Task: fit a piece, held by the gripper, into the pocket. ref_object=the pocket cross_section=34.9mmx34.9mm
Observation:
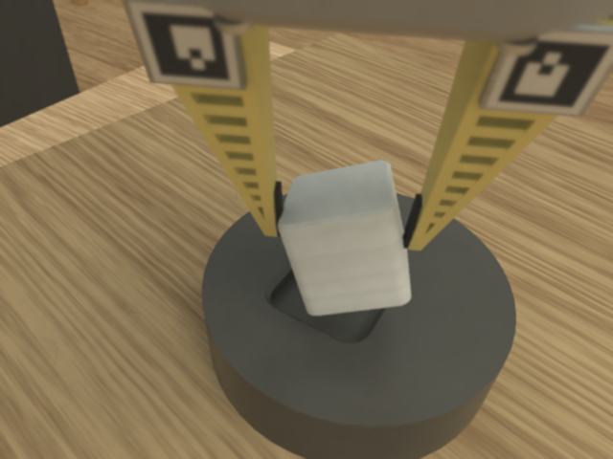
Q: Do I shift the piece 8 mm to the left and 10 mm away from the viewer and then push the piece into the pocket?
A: No. Swing the piece's top 18.4° to the right and 8.2° toward the viewer, pivoting on its lower end. Turn it 25.4° clockwise, as seen from its top. Then make that move, and push it straight in.
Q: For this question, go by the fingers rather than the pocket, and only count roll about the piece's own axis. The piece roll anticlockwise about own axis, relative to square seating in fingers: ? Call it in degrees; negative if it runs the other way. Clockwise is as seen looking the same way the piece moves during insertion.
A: -0.9
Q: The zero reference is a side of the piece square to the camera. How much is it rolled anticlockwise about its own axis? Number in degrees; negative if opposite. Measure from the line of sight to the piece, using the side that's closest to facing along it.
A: -10.7
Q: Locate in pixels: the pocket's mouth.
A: [334, 285]
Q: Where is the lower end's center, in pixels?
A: [359, 279]
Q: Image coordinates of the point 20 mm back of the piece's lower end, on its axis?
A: [345, 225]
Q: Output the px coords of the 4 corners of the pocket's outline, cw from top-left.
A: [315, 237], [400, 274], [356, 344], [263, 297]
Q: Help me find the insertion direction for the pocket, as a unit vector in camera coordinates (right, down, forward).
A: [-0.03, 0.74, 0.67]
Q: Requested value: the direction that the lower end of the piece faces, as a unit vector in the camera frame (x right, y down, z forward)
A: [0.26, 0.83, 0.50]
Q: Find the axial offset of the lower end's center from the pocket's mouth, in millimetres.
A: 16
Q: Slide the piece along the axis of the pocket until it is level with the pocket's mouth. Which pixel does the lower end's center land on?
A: [354, 312]
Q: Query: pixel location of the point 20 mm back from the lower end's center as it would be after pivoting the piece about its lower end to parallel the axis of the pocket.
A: [367, 231]
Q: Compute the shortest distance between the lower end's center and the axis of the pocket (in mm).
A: 13
